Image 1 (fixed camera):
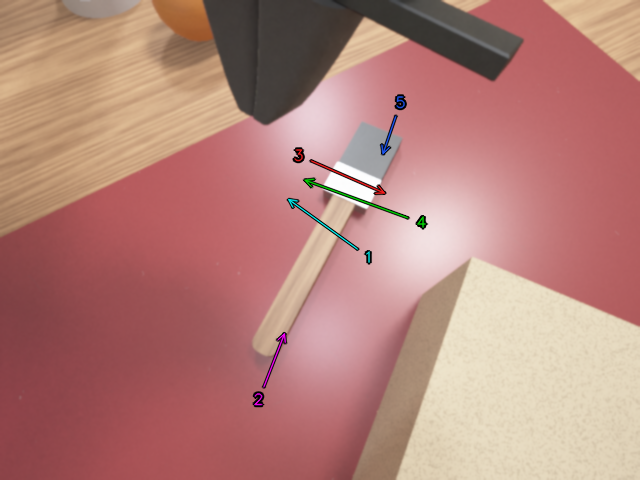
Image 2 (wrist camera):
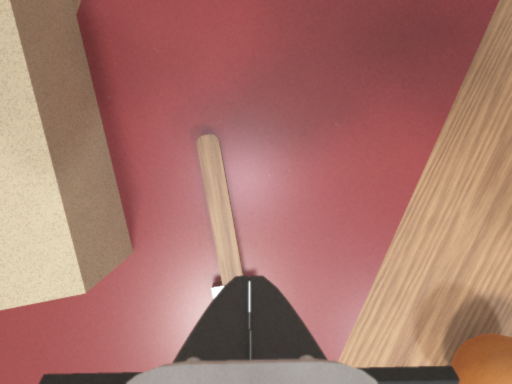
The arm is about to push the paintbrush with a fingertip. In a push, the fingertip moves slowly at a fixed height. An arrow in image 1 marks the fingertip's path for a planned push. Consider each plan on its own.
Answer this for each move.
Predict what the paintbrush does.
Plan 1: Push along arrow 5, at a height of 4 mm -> It slides along with almost no turn.
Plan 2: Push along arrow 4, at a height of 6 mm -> It slides, and turns counterclockwise by about 35° (seen from above).
